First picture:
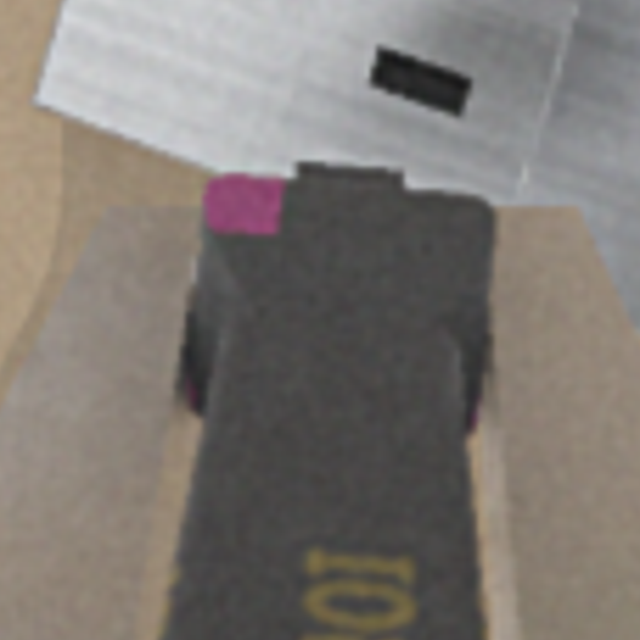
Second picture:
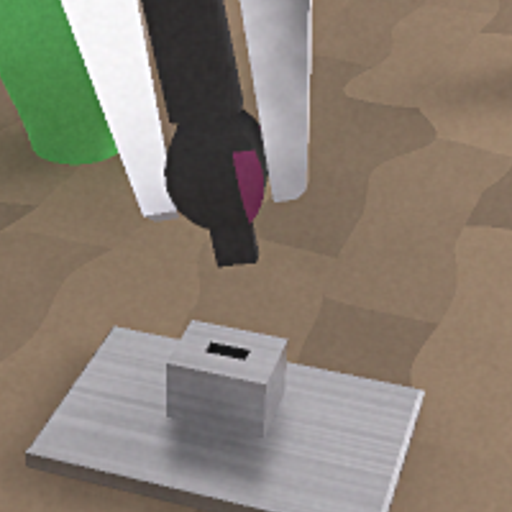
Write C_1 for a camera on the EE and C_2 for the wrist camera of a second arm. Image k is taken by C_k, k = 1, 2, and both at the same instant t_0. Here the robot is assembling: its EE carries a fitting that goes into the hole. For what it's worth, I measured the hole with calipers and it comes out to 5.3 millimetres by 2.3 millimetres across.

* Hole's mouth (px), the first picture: [419, 81]
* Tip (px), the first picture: [348, 184]
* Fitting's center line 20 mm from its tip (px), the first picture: [336, 396]
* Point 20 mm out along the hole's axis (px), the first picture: [325, 190]
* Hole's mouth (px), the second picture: [227, 351]
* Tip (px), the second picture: [238, 261]
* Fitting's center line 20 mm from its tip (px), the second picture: [204, 104]
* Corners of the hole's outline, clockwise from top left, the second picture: [210, 341], [250, 350], [245, 360], [204, 352]
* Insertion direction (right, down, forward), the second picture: [-0.01, 0.80, 0.60]
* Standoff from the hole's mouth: 0.0118 m
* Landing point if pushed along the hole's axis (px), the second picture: [236, 341]
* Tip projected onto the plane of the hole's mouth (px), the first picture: [401, 121]

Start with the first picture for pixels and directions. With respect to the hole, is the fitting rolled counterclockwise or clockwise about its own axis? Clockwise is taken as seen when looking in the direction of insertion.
Counterclockwise

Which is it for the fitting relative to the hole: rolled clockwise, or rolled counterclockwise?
Counterclockwise

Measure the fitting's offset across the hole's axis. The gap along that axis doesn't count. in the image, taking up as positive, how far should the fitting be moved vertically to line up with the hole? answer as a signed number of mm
+2.1 mm

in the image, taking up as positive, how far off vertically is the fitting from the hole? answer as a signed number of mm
-2.1 mm

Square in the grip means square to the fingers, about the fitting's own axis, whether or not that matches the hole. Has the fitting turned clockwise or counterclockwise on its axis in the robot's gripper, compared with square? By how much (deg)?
5 degrees clockwise

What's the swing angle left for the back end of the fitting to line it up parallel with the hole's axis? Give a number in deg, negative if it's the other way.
12

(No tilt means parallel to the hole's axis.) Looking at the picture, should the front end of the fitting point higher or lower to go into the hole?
lower

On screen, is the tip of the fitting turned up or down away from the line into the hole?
up

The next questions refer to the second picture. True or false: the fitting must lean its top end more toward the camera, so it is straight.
True

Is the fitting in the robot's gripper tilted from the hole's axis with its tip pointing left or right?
Right

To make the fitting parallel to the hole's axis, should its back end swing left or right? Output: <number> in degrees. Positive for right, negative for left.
12
